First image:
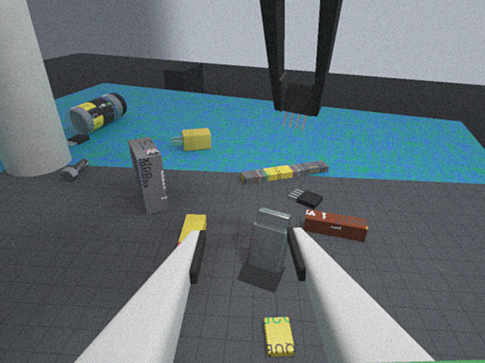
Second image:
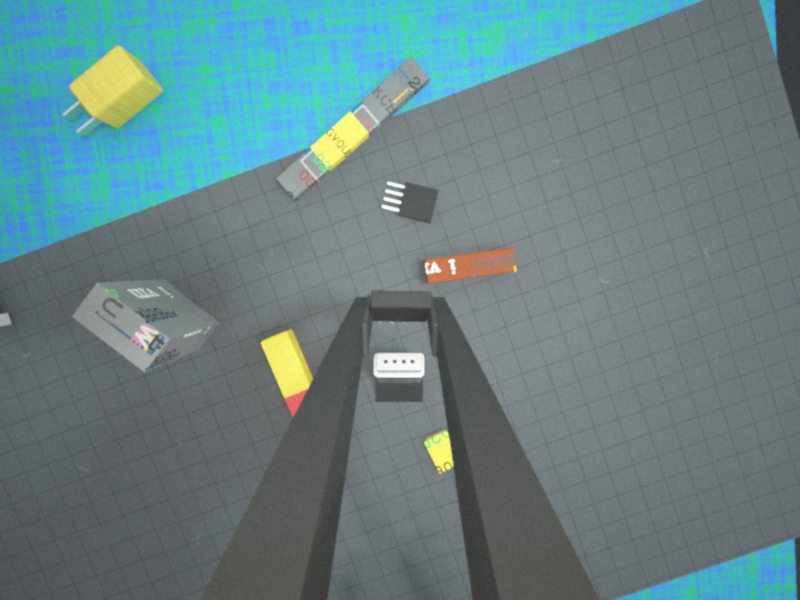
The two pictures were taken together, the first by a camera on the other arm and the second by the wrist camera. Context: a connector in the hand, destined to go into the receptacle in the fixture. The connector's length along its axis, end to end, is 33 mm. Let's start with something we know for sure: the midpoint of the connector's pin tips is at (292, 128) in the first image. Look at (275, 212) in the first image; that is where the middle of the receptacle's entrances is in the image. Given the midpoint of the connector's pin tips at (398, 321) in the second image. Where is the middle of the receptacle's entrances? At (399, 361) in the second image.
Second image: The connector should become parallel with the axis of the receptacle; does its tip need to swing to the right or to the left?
right

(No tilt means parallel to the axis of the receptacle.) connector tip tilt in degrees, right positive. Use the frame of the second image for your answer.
-2

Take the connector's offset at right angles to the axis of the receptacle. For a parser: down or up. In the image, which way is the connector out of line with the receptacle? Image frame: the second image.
up

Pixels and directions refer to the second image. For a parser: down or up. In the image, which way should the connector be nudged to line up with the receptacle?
down

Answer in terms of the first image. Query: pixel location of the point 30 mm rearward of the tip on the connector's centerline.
(302, 88)

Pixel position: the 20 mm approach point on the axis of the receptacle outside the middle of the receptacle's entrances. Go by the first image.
(279, 188)

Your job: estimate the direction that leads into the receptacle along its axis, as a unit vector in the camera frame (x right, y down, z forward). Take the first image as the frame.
[-0.16, 0.96, 0.21]

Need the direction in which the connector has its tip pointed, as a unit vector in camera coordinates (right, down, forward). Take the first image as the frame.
[-0.19, 0.96, 0.22]

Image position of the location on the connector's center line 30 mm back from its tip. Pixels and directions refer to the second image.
(401, 301)

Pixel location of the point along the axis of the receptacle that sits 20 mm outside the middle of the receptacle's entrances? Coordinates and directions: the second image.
(398, 356)

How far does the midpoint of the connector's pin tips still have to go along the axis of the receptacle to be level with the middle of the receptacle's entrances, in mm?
68.0 mm

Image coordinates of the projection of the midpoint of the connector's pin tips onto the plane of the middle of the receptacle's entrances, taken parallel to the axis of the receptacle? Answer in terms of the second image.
(398, 349)

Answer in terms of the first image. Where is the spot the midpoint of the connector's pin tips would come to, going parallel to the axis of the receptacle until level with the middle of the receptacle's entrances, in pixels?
(277, 210)

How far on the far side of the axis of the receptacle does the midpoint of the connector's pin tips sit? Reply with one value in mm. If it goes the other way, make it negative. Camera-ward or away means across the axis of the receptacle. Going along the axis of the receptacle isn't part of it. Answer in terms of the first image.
7.0

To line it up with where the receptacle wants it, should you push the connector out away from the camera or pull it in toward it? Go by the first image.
Pull in
